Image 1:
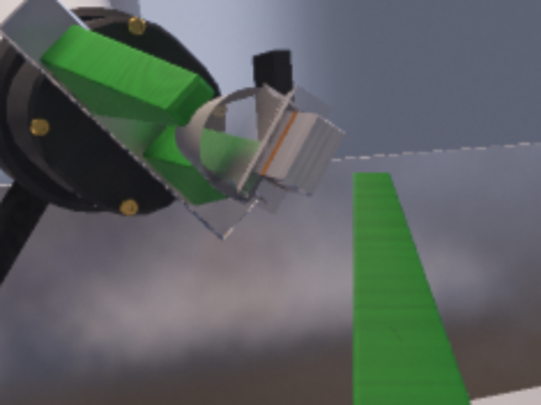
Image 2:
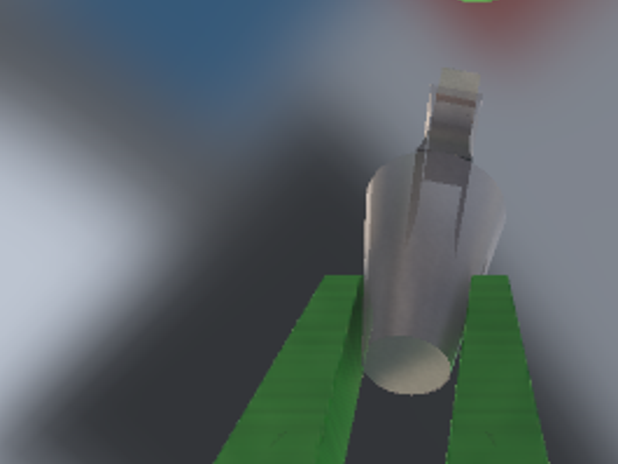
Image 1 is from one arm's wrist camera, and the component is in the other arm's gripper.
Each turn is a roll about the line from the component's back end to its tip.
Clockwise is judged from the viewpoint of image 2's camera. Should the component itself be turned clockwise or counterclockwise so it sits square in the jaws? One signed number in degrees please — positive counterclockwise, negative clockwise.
13

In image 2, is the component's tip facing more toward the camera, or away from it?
away
